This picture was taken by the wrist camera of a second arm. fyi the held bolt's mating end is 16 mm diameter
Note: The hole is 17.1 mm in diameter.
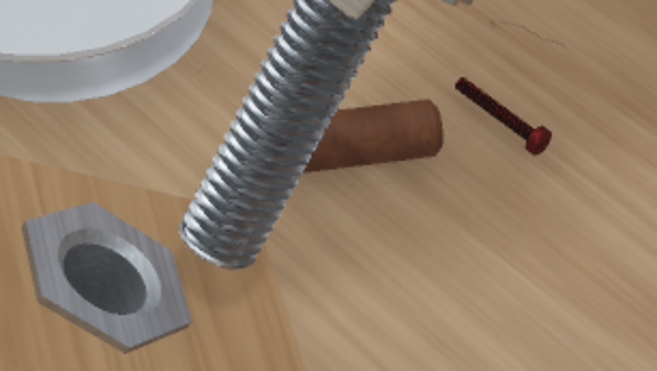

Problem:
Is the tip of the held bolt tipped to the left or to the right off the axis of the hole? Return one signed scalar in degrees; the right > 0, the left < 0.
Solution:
8
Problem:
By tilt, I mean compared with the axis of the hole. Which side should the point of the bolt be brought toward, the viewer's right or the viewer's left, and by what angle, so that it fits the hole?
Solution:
The viewer's left, 8°
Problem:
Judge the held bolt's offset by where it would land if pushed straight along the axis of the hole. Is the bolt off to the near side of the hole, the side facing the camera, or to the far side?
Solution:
far
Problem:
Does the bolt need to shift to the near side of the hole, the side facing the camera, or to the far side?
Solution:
near
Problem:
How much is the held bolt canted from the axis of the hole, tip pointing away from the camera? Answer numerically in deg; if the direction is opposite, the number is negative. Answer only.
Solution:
-9
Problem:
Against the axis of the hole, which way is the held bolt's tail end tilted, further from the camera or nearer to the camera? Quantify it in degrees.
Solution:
9° further
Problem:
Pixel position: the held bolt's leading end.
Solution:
[215, 246]
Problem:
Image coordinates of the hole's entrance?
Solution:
[110, 272]
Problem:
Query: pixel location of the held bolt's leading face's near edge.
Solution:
[204, 260]
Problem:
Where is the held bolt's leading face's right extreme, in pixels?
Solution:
[249, 265]
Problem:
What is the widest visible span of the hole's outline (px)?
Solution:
93
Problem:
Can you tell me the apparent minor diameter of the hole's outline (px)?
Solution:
58
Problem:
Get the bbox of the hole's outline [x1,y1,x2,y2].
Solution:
[68, 237, 151, 308]
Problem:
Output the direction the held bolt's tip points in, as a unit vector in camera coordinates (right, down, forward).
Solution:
[-0.48, 0.74, 0.47]
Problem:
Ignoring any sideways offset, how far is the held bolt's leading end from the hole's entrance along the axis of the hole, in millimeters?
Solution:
13.0 mm
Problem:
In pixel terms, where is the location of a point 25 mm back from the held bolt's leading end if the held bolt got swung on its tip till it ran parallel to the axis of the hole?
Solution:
[284, 156]
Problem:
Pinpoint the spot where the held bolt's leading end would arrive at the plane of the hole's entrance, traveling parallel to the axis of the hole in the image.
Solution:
[182, 288]
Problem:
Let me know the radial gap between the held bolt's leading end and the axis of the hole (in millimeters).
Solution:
15.3
